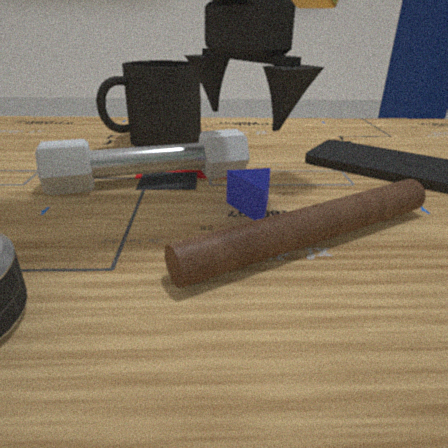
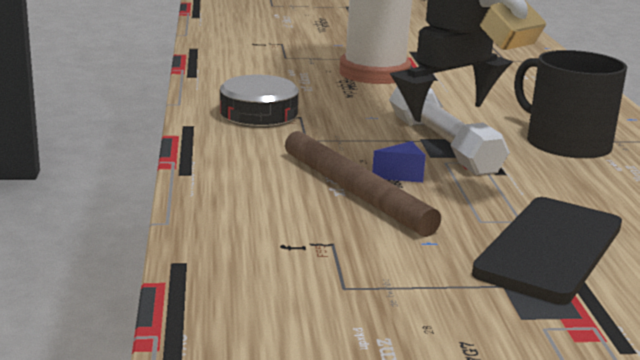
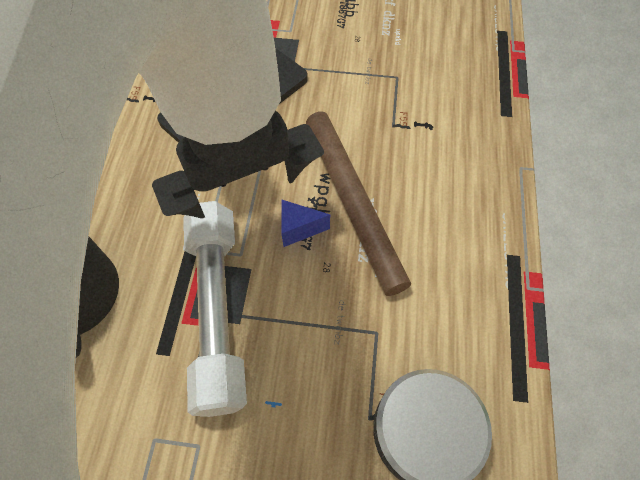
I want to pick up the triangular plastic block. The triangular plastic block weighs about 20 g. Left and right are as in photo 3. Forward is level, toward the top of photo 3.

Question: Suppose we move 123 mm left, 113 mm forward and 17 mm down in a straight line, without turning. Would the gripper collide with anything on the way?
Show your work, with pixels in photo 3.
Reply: Path of the gripper's tip: (247, 198) to (132, 109)
Height above the table: 60 mm to 44 mm
Nothing is in the way.
Answer: No
